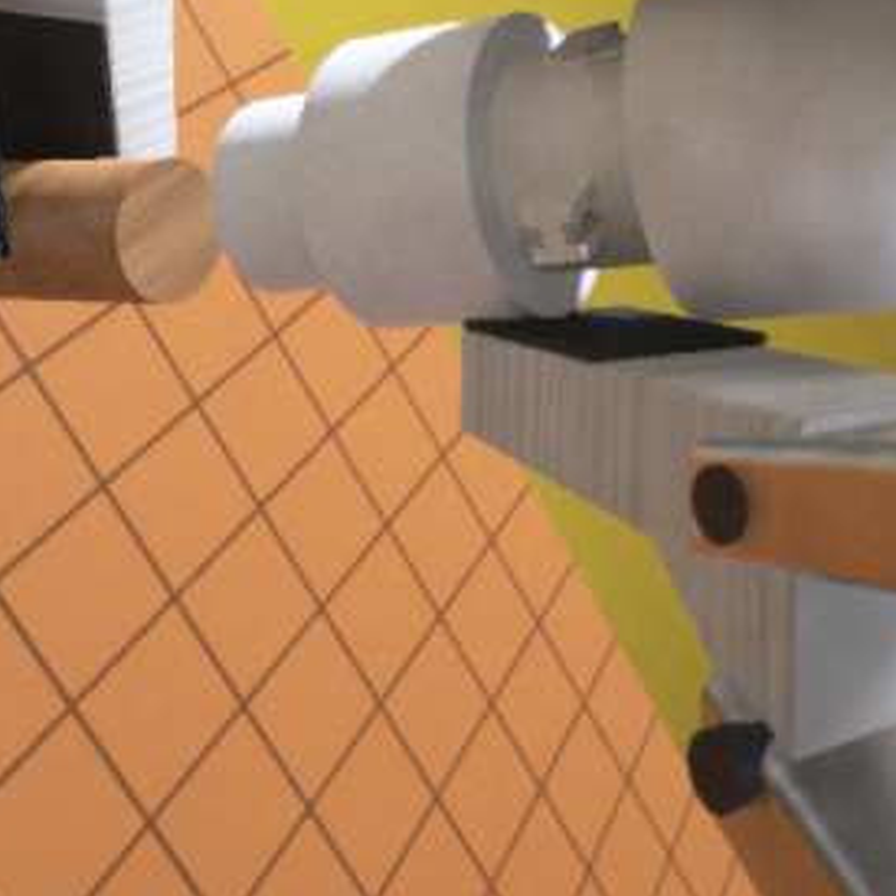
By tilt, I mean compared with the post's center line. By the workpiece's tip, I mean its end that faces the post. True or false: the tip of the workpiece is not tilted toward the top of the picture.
True
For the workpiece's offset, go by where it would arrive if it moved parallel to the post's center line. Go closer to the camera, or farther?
Closer.
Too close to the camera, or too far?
Too far.
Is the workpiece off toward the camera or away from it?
away
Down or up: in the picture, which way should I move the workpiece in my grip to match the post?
down
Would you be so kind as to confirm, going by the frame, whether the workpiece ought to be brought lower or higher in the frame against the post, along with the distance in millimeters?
Lower, 3.1 mm
